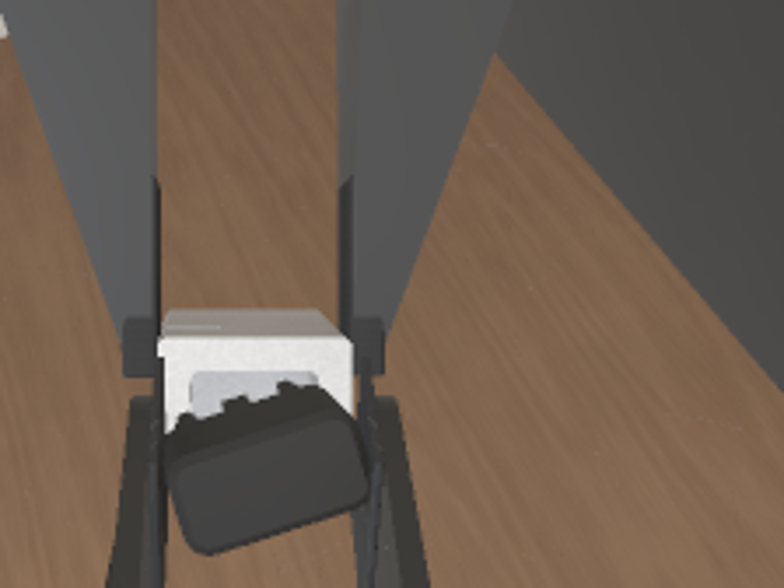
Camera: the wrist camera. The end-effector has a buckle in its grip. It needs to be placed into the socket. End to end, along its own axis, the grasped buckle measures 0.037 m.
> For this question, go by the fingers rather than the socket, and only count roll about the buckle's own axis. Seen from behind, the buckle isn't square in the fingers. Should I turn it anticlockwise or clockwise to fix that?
clockwise
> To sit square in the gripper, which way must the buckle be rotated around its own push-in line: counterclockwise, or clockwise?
It must be rotated clockwise, by 17 degrees.
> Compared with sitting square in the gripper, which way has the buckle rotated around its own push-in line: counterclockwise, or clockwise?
It has rotated counterclockwise, by 17 degrees.
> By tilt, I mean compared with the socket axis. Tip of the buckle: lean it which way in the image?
Right
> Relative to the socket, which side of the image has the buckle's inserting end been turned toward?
Left
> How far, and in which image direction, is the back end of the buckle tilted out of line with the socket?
3° to the right
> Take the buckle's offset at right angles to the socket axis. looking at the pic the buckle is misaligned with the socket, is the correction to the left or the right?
to the right
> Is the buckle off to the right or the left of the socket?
It's off to the left.
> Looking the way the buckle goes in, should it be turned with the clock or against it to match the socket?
With it
